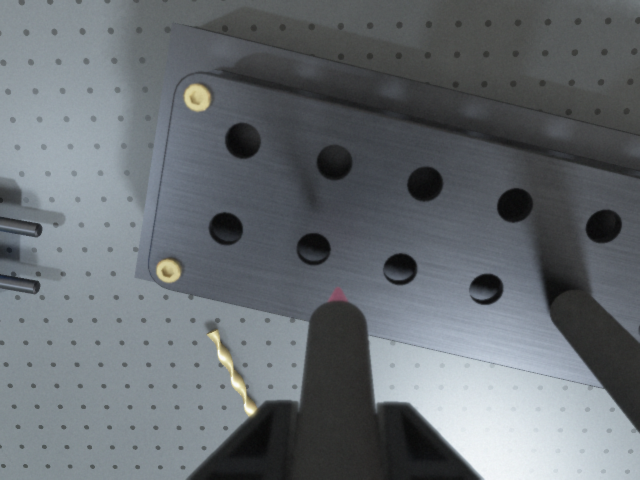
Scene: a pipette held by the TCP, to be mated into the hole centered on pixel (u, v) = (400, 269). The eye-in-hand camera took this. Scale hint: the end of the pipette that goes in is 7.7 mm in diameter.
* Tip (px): (338, 290)
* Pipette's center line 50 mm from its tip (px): (337, 431)
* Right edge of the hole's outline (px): (417, 267)
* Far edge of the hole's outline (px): (402, 285)
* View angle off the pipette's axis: 22°
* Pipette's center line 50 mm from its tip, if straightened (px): (335, 431)
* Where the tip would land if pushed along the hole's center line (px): (338, 267)
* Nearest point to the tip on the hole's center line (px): (406, 293)
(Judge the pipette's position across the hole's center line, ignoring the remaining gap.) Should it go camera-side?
No.
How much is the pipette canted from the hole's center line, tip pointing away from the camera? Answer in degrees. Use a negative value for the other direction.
0
